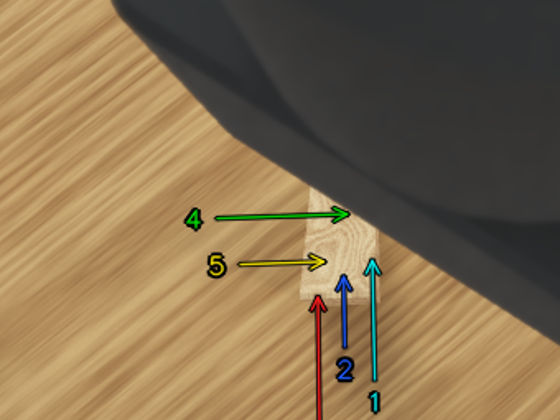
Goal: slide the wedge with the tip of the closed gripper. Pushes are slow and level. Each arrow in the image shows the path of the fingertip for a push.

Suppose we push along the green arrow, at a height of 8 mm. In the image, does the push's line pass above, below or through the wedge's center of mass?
Above it

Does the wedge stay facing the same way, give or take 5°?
No
